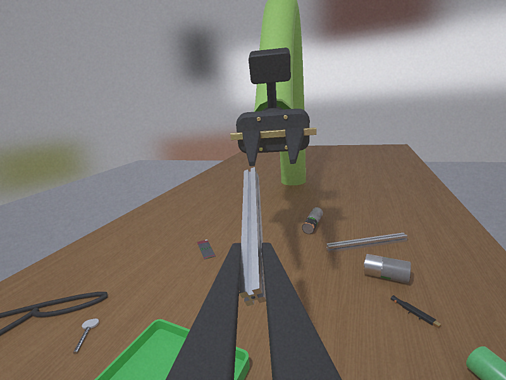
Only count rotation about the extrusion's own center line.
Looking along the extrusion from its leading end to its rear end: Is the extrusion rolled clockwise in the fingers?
Yes

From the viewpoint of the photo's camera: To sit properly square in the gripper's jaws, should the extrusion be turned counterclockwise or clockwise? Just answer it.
Clockwise

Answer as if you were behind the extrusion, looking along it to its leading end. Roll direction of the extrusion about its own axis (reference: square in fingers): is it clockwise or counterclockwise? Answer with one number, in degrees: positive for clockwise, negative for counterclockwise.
-21
